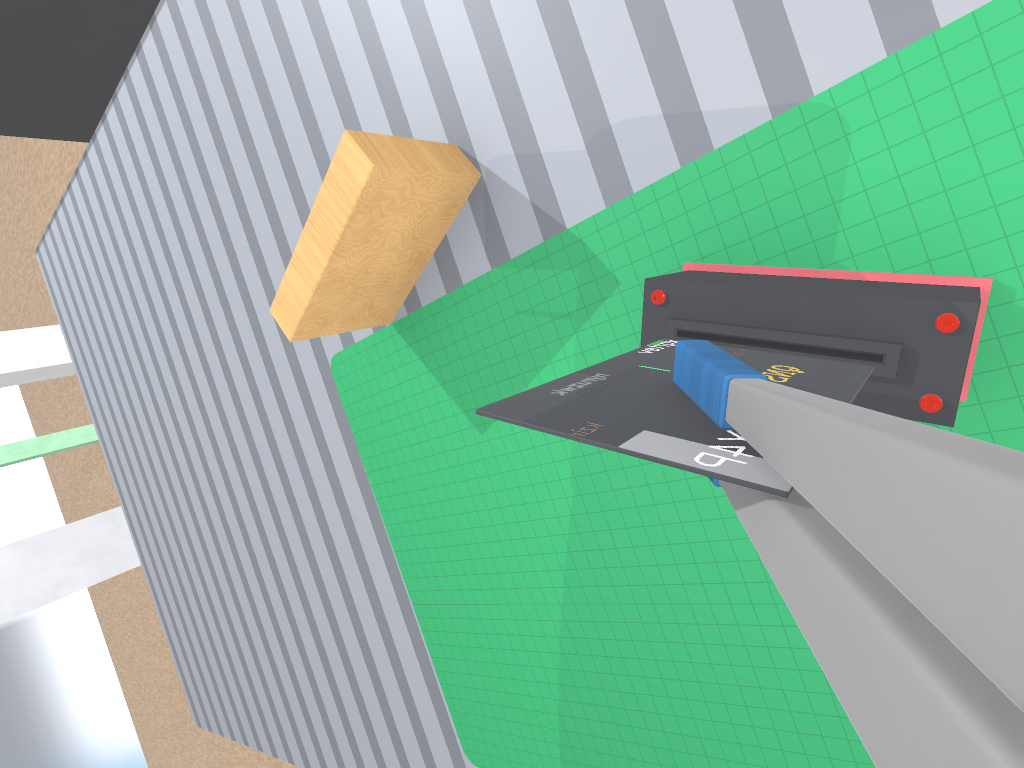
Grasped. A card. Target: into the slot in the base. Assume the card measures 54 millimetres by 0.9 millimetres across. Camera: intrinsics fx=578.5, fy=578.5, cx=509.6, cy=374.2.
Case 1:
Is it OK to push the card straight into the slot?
Yes. It's lined up and straight, so guide it straight in.
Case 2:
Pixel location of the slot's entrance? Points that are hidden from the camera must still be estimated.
(769, 345)
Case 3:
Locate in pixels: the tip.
(758, 352)
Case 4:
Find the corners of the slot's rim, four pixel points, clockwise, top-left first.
(677, 330), (881, 355), (880, 363), (677, 337)
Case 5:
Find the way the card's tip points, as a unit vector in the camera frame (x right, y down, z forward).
[0.61, -0.20, 0.76]
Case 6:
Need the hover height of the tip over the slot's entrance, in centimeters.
0.98 cm
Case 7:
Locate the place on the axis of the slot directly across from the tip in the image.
(759, 351)
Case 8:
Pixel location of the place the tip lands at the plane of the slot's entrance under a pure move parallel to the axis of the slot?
(768, 346)
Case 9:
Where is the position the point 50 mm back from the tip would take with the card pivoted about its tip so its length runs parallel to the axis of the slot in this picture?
(689, 396)
